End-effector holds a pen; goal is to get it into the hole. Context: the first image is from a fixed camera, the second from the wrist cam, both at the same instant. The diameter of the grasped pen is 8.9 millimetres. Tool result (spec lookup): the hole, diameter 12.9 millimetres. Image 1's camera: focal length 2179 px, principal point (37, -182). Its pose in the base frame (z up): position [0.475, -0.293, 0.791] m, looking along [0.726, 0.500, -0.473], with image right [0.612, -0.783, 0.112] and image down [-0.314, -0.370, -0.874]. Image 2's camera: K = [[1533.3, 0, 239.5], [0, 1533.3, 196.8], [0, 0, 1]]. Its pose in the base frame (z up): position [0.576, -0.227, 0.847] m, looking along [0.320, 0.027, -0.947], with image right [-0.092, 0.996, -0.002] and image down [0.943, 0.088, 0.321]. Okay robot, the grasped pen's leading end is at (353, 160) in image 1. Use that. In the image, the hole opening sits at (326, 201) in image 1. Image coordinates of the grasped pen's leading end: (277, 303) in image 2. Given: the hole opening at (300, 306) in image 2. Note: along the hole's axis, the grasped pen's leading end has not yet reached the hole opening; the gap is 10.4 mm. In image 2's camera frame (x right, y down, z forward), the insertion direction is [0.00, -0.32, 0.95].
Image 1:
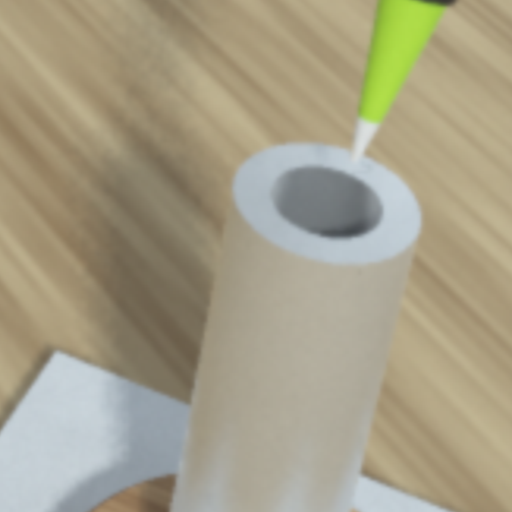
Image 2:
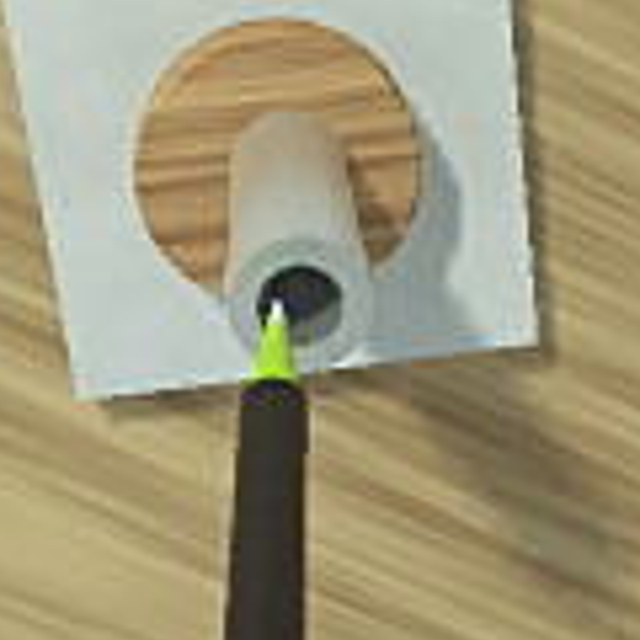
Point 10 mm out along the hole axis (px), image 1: (342, 130)
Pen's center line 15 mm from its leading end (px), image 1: (398, 37)
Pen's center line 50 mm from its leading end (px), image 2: (267, 575)
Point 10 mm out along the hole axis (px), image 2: (302, 333)
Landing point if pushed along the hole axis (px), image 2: (276, 275)
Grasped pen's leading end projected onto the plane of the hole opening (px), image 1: (336, 235)

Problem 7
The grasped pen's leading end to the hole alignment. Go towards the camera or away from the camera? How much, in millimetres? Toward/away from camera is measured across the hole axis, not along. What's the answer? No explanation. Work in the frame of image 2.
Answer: Away, 5.0 mm

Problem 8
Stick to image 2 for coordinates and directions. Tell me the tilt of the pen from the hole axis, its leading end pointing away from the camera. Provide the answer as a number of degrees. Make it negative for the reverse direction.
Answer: -15

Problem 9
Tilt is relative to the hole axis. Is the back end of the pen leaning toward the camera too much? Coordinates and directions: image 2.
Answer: No

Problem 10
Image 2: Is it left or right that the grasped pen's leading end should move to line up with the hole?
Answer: Right

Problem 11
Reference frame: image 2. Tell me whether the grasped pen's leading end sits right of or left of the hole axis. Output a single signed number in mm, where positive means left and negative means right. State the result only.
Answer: 3.2

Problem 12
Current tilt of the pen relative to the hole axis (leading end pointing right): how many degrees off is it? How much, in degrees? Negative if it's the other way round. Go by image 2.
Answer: 4
